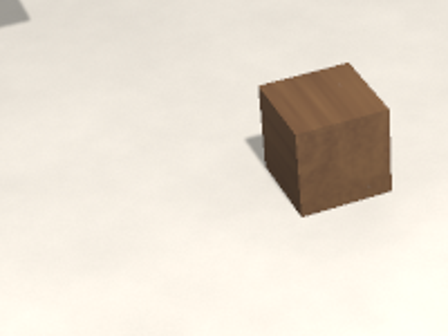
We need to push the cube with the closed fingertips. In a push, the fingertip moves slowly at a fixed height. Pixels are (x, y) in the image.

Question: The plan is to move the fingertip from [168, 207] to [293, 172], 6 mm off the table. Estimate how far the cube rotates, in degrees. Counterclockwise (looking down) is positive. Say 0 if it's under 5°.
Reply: 0

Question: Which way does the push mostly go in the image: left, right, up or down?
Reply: right
